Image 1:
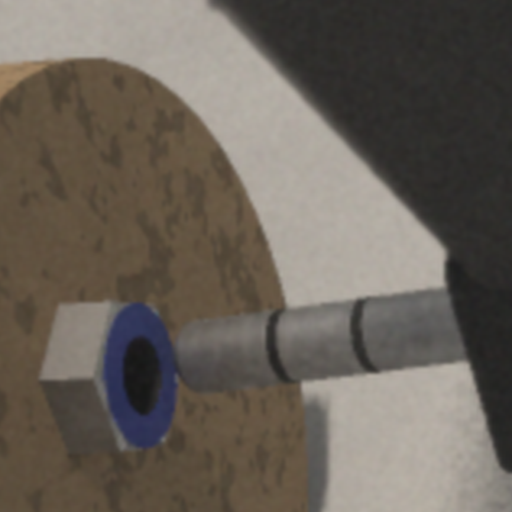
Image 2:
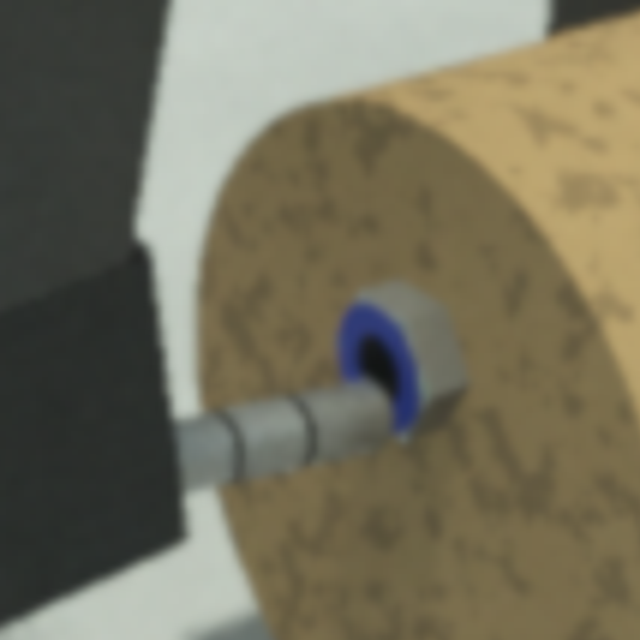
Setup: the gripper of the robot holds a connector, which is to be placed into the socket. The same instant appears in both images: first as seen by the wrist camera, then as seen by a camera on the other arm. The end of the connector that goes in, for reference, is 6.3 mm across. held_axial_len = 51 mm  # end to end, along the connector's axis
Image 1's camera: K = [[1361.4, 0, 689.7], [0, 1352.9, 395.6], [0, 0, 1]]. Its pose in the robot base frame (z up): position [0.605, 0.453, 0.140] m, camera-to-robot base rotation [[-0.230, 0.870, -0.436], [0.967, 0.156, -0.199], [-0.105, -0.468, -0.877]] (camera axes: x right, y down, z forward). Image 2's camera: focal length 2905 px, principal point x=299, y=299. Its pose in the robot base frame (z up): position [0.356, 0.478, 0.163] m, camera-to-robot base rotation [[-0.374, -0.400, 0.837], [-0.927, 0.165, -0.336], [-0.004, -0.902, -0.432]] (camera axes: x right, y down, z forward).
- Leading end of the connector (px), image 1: x=187, y=359
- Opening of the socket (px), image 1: x=142, y=375
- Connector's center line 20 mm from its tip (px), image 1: x=407, y=330
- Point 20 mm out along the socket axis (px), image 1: x=378, y=363
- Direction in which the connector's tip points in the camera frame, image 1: [-0.97, 0.11, 0.19]
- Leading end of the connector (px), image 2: x=378, y=414
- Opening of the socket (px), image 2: x=378, y=368
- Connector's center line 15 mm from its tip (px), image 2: x=238, y=444
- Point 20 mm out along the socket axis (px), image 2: x=189, y=431
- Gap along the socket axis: 2.2 mm
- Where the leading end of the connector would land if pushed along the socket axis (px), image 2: x=398, y=407
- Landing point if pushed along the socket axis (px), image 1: x=163, y=360

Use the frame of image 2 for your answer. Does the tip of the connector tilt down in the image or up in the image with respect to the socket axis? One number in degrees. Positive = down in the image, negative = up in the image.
+5.6

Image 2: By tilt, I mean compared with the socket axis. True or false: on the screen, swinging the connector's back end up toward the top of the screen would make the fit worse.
True

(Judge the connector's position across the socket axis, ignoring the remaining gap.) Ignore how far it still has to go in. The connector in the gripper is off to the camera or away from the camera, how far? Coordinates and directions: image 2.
To the camera, 1.0 mm.

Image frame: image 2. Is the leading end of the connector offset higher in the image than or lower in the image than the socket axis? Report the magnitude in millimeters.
Lower, 3.8 mm

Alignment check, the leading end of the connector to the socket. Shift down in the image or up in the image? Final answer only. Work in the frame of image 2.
Up

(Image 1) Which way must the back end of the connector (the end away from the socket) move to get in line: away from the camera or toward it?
Away from the camera
